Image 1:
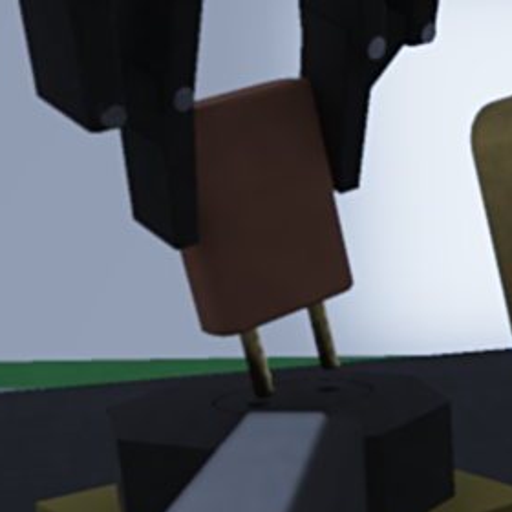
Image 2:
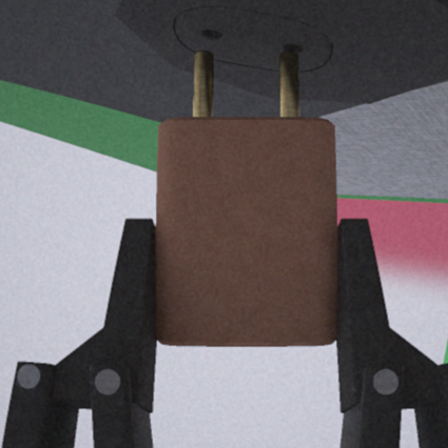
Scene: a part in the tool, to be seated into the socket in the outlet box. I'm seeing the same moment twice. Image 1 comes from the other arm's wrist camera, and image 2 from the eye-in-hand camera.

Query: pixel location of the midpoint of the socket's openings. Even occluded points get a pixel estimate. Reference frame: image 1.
(294, 396)
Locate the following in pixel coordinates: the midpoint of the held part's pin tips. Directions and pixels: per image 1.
(298, 381)
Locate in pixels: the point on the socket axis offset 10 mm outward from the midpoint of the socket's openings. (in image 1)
(290, 353)
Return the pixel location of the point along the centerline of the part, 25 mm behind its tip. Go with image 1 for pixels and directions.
(272, 275)
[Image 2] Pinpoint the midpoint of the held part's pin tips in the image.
(246, 52)
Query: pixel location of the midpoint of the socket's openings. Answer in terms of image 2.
(252, 42)
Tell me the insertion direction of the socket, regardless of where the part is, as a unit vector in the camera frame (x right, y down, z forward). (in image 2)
[0.17, -0.98, 0.08]
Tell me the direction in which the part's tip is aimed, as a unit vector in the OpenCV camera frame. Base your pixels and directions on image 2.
[0.00, -1.00, 0.07]
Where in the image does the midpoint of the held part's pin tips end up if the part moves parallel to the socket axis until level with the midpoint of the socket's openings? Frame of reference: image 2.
(249, 39)
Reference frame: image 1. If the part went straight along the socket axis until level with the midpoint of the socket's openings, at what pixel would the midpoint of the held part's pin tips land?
(299, 396)
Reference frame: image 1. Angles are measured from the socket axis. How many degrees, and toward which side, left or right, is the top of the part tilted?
9 degrees, left
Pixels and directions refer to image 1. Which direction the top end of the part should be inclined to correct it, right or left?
It should be inclined to the right.
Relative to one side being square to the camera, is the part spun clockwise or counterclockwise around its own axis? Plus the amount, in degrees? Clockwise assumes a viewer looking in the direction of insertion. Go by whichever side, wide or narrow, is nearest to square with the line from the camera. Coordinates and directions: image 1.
33° counterclockwise
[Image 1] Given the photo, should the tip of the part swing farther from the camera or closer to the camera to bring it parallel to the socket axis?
closer
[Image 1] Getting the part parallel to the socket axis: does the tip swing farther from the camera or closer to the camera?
closer
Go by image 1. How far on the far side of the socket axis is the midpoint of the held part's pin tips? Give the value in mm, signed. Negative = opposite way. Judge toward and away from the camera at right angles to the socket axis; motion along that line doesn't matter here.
-0.5
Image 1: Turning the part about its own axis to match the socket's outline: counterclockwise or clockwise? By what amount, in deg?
3° clockwise
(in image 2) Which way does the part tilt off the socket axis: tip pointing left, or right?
left
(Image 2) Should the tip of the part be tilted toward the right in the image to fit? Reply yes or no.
yes
